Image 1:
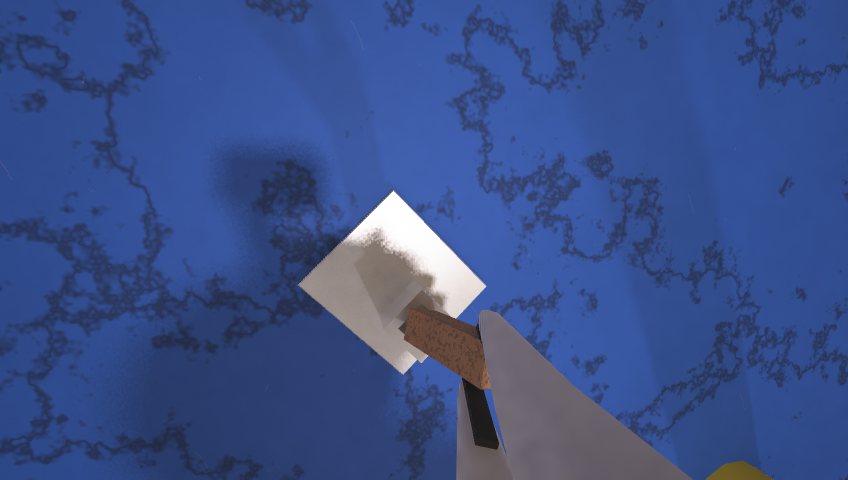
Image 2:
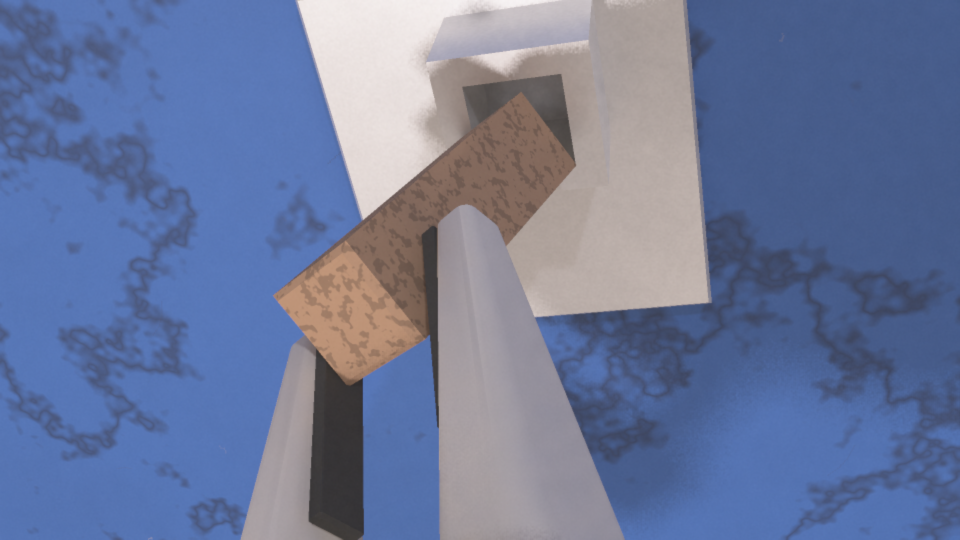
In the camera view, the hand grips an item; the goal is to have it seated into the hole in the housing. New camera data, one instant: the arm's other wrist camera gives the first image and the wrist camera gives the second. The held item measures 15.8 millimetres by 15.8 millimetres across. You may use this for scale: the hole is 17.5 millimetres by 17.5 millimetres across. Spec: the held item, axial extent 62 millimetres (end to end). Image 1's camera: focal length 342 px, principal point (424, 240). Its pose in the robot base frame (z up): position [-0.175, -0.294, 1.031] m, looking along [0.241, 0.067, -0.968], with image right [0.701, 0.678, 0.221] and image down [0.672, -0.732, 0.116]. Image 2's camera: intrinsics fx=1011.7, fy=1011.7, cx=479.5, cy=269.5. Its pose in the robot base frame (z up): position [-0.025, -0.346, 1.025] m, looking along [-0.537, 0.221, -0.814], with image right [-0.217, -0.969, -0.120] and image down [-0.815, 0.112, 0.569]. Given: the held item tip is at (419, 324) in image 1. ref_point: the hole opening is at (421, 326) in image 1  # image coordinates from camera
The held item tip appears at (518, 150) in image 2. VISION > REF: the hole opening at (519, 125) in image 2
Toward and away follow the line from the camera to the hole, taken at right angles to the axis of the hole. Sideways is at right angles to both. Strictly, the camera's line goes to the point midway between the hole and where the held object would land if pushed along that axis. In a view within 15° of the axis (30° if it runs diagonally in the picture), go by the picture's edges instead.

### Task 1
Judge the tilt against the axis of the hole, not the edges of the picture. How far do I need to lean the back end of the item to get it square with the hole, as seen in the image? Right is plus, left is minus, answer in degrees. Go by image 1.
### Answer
-17°
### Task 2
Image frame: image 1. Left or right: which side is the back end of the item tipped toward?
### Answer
Right
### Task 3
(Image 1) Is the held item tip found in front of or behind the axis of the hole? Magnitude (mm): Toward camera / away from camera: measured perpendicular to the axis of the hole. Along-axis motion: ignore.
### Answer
3.3 mm in front
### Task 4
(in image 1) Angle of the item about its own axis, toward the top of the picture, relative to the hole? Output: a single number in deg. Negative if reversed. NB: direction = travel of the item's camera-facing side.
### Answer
-32
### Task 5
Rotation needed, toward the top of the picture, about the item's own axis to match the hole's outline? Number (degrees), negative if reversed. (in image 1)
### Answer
32
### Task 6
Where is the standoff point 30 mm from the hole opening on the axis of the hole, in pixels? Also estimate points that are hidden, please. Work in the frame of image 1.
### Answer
(436, 351)
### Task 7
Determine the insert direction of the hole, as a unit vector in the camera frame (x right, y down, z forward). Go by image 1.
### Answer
[-0.22, -0.12, 0.97]
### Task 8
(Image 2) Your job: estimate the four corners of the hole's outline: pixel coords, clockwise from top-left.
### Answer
(462, 86), (561, 73), (575, 163), (481, 173)
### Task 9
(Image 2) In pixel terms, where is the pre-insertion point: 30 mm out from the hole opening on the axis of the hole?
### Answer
(502, 214)
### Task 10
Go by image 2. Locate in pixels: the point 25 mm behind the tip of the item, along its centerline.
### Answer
(461, 205)
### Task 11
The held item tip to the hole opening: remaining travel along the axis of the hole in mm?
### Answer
2.9 mm
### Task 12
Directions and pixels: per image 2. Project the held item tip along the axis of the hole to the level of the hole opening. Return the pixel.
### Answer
(520, 142)
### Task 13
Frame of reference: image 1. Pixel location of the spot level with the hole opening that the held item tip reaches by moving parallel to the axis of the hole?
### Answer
(417, 322)
